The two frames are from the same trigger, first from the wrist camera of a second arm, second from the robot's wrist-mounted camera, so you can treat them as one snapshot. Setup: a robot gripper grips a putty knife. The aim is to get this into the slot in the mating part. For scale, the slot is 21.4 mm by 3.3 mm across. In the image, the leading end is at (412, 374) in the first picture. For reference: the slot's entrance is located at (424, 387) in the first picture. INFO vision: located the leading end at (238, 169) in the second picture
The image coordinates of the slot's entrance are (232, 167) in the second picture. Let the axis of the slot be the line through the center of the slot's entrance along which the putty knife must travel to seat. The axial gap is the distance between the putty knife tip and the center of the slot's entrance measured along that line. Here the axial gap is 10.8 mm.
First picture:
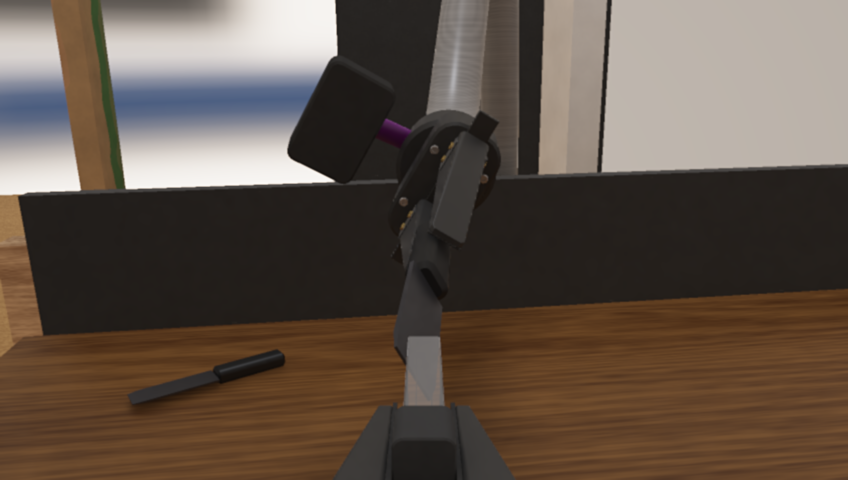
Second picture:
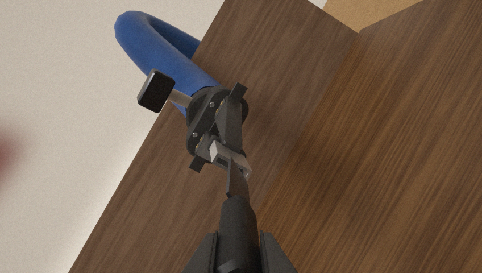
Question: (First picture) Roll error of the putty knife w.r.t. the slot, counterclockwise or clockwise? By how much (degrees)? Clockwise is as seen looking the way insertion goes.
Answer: 29° clockwise
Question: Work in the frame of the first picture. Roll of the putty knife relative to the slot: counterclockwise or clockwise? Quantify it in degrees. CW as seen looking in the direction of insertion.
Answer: 29° clockwise
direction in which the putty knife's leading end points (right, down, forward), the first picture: [-0.06, 0.30, -0.95]
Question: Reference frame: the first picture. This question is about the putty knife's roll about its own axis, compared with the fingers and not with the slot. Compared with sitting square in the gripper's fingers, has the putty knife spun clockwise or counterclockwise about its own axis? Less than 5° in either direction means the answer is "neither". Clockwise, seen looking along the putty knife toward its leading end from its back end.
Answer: counterclockwise
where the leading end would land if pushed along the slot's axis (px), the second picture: (236, 164)
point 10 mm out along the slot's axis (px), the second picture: (234, 172)
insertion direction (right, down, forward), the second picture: [-0.12, -0.20, 0.97]
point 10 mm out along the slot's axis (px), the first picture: (424, 370)
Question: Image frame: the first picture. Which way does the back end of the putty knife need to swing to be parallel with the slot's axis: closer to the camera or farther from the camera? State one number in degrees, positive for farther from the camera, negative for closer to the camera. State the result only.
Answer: 6
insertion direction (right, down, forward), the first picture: [0.00, 0.21, -0.98]
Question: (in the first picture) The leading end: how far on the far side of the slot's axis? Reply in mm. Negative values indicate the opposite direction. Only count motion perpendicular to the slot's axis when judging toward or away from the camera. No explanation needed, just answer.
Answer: 1
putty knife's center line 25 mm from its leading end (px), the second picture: (238, 183)
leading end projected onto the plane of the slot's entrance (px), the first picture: (411, 392)
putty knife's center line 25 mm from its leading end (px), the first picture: (419, 331)
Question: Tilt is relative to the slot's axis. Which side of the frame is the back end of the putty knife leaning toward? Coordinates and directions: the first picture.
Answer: Right
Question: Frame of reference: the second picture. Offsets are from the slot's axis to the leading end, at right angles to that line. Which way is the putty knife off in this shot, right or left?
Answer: It's off to the right.
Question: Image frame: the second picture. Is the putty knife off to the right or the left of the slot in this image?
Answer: The right
